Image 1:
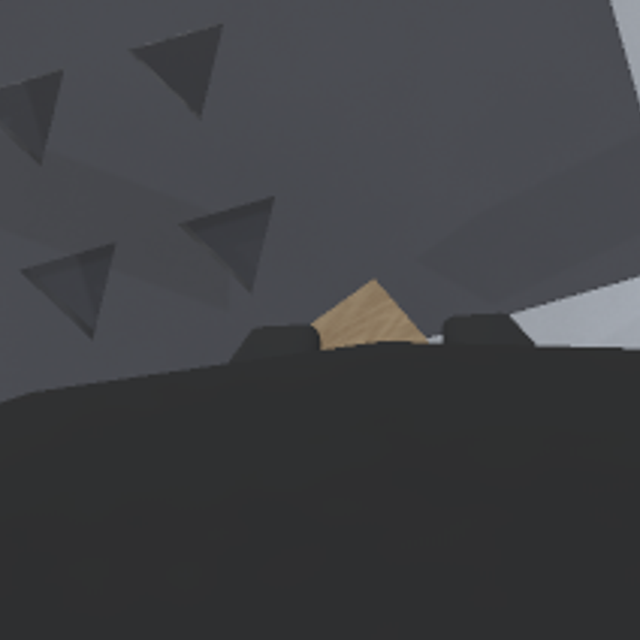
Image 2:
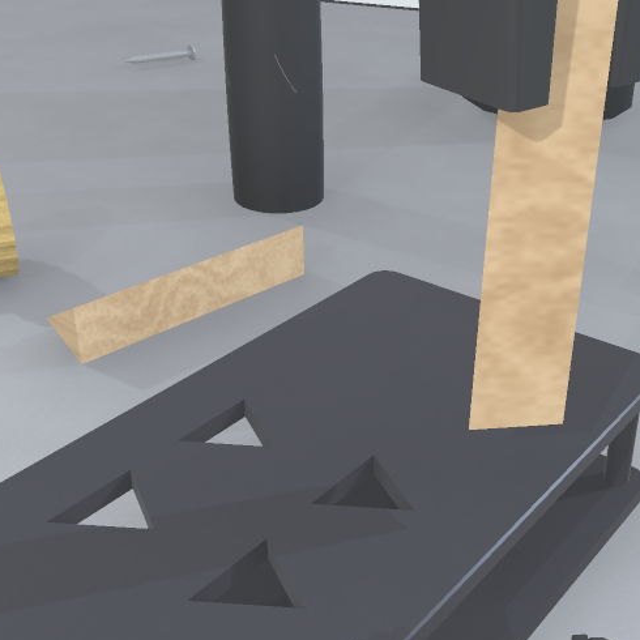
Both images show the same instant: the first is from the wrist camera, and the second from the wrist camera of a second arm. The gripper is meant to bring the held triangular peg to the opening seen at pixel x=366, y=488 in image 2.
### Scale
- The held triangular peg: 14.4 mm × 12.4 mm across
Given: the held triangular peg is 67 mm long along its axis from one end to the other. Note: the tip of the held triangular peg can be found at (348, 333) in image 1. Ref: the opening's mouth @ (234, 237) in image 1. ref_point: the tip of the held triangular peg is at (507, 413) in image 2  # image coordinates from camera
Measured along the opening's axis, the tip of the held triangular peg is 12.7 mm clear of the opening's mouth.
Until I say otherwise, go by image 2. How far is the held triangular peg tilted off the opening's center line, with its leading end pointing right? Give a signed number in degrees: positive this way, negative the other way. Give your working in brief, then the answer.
Leading end at (507, 413)
30 mm back along its center line: (528, 217)
If it were straight, that would be at (523, 225)
The difference has a component of 6.6 px right
At about 7.42 px/mm, that's 6.6 / 7.42 = 0.9 mm
Its back end leans asin(0.9 / 30) = 2° that way, so its leading end points left
So: -2
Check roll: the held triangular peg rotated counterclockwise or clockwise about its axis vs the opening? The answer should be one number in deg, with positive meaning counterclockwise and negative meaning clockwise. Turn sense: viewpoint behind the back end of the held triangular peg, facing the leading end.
18
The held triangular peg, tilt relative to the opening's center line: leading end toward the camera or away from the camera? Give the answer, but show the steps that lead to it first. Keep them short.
Leading end at (507, 413)
30 mm back along its center line: (528, 217)
If it were straight, that would be at (523, 225)
The difference has a component of 10.2 px away from the camera
At about 2.94 px/mm, that's 10.2 / 2.94 = 3.5 mm
Its back end leans asin(3.5 / 30) = 7° that way, so its leading end points toward the camera
So: toward
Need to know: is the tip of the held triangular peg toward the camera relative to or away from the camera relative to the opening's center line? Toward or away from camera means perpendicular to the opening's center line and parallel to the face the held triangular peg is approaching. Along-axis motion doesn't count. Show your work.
Leading end at (507, 413), opening at (366, 488)
Gap along the axis ≈ 12.7 mm
Pushed straight in, it lands at (501, 482)
Its miss has a component of 11.5 px away from the camera
Scale that way ≈ 4.02 px/mm
Offset = 11.5 / 4.02 = 2.9 mm
So: away
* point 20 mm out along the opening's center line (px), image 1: (217, 261)
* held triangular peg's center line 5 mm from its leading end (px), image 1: (352, 339)
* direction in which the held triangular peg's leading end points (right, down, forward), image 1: [-0.11, 0.05, 0.99]
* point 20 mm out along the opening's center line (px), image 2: (366, 375)
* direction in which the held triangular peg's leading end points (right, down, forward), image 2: [-0.09, 0.92, 0.39]
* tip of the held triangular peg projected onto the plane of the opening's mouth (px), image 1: (350, 313)
